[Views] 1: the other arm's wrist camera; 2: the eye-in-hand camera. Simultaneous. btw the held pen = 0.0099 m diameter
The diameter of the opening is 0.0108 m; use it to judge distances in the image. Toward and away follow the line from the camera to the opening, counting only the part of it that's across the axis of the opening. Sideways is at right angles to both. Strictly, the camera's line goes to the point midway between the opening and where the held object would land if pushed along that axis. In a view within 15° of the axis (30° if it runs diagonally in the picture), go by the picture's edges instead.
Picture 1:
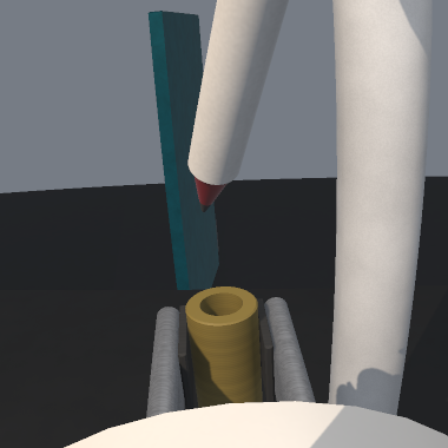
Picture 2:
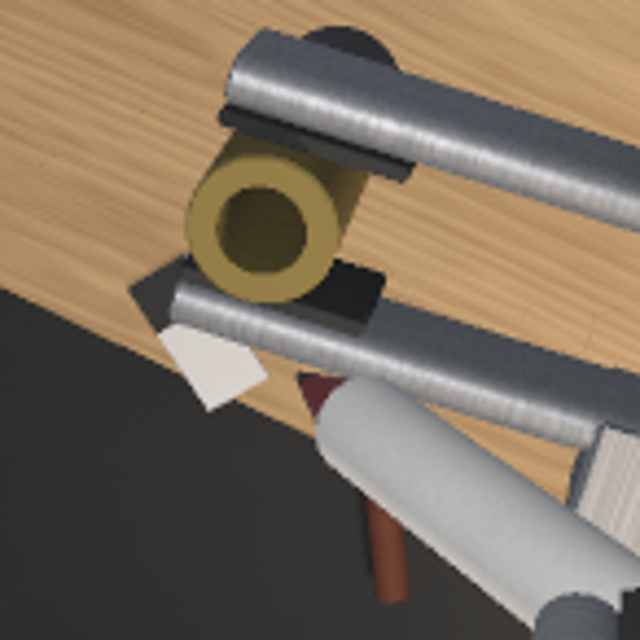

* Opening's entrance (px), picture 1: [221, 304]
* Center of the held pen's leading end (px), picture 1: [203, 210]
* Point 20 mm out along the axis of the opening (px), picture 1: [214, 230]
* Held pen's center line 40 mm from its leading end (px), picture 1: [238, 59]
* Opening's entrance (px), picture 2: [261, 231]
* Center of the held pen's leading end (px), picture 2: [299, 375]
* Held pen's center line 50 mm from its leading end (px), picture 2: [549, 566]
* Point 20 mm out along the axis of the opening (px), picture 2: [226, 295]
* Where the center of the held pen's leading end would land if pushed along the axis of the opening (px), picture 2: [341, 271]
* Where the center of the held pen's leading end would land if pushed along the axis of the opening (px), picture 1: [215, 327]
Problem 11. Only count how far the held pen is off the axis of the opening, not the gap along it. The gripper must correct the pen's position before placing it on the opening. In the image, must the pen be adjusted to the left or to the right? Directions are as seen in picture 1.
To the right
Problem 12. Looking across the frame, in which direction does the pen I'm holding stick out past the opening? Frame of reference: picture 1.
To the left.
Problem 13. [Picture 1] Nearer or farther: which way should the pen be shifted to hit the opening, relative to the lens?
Farther
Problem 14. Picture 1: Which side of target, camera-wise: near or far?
Near.
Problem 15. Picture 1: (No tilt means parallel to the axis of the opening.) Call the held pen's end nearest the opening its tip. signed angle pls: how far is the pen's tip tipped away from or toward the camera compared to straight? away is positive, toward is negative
+32°
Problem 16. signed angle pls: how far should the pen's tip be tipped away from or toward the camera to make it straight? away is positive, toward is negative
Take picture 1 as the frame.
-32°
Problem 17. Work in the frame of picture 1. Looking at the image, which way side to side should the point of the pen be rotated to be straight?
Right
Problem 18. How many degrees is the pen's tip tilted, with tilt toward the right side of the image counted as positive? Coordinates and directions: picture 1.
-11°
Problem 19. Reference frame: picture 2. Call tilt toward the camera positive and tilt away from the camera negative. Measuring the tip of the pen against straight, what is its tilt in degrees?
-18°
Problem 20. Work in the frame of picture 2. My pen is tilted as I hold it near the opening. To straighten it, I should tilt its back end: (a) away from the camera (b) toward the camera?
a
